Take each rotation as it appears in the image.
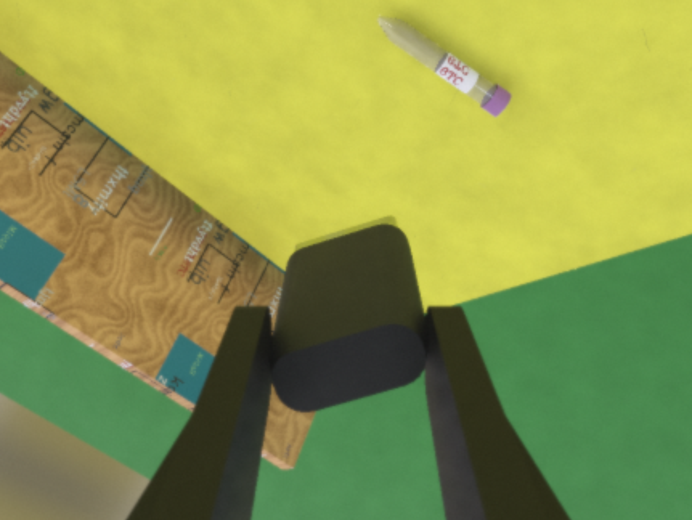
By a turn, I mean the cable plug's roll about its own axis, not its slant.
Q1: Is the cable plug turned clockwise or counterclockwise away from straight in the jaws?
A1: counterclockwise

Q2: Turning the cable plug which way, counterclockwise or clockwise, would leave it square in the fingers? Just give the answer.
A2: clockwise
